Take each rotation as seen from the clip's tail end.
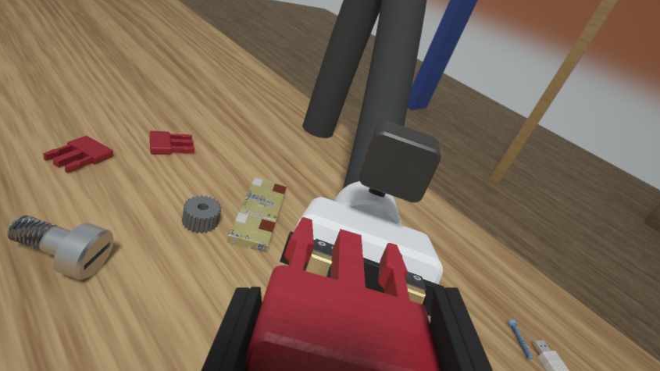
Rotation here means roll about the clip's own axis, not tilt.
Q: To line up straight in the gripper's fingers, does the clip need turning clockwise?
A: no
